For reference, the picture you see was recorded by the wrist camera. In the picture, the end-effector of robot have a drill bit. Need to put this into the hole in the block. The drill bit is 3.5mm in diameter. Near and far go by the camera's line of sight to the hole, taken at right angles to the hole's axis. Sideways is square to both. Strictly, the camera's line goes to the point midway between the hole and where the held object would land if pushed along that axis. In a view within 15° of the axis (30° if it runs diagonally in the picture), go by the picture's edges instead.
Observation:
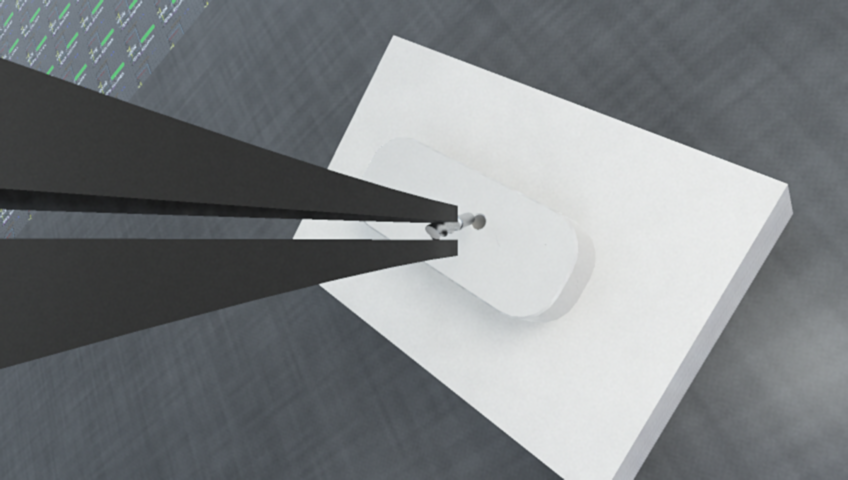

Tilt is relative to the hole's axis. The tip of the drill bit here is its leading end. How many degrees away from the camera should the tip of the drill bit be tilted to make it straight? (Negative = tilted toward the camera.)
-26°

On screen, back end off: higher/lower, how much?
Lower, 5°
